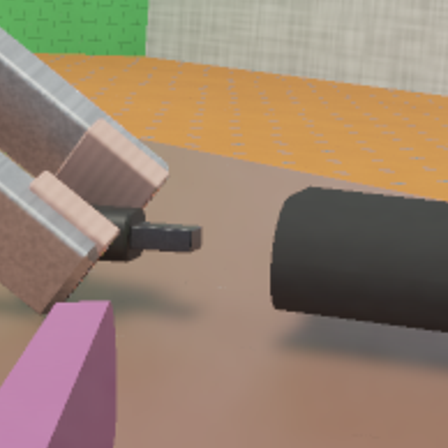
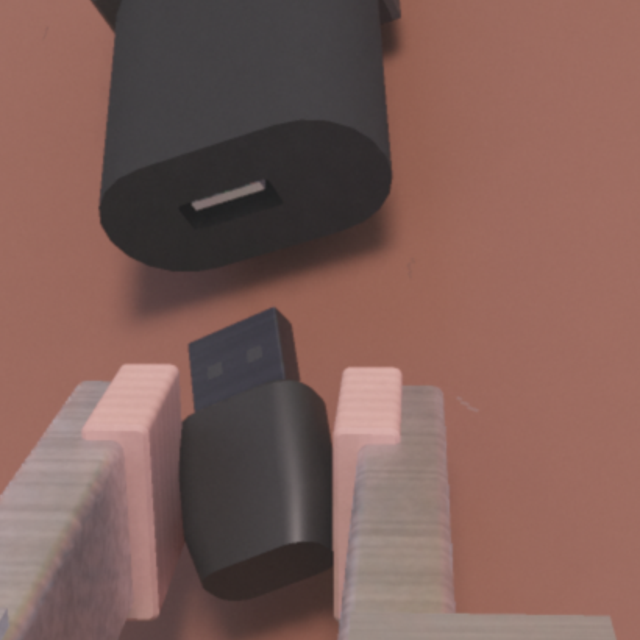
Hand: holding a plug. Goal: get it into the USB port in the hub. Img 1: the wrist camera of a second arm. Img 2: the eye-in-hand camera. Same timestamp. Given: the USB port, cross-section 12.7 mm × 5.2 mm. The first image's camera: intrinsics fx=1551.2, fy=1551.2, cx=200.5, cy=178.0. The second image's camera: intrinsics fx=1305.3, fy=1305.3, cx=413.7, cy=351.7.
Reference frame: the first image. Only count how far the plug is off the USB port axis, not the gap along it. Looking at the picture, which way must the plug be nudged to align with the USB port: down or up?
Up
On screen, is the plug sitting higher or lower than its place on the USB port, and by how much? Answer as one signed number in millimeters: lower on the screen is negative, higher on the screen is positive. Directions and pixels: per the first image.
-1.3 mm
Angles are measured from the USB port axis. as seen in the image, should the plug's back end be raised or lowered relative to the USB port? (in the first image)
it should be raised.
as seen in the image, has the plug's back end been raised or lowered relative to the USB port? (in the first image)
it's been lowered.
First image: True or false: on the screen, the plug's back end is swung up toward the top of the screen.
False
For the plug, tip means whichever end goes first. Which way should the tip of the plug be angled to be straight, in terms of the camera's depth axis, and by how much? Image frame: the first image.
Toward the camera, 5°
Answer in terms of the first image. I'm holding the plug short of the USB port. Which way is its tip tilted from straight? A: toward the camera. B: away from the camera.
B
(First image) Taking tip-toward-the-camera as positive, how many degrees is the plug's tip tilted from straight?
-5 degrees
